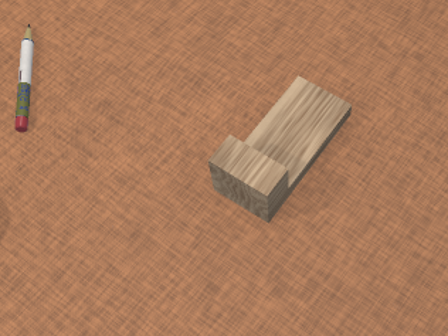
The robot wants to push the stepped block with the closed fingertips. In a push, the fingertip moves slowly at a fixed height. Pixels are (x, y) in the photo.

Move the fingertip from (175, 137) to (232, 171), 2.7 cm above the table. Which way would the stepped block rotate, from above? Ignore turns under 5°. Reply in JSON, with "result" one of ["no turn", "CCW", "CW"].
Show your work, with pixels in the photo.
In the photo, it goes mostly right.
The center of mass is at (273, 155). Projected to the push's height, it's at (273, 147).
The push's line passes below the center of mass.
Pushing right, below the center of mass, turns it counterclockwise.
Answer: {"result": "CCW"}
